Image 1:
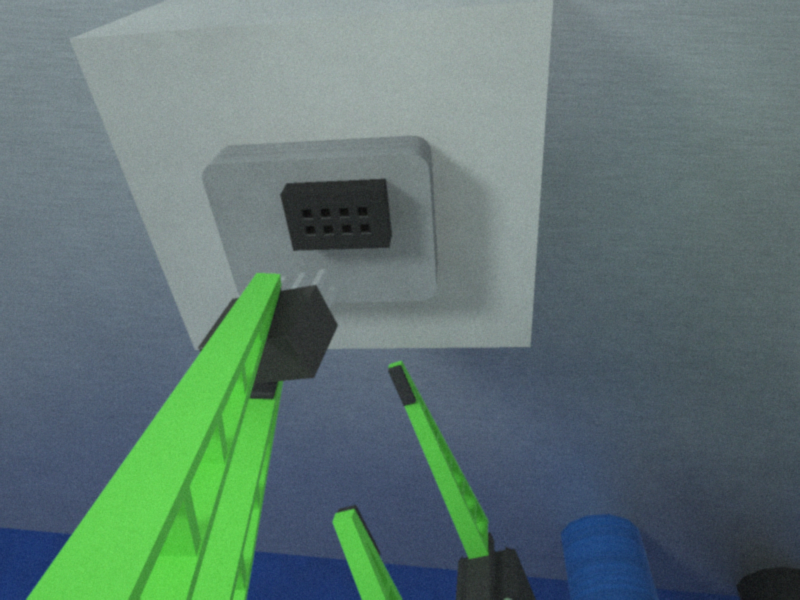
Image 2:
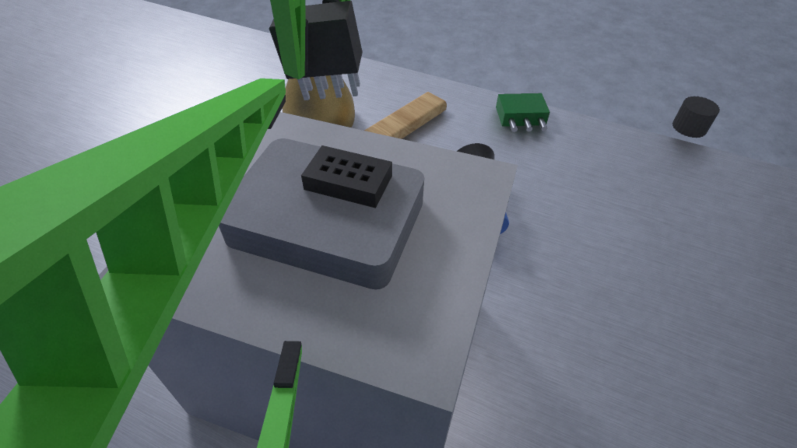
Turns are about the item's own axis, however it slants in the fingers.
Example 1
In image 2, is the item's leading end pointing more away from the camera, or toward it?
away
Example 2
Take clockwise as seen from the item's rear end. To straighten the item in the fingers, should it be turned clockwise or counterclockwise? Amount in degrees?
clockwise, 22 degrees
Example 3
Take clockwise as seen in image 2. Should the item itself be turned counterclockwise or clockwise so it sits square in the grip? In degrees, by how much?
clockwise, 22 degrees
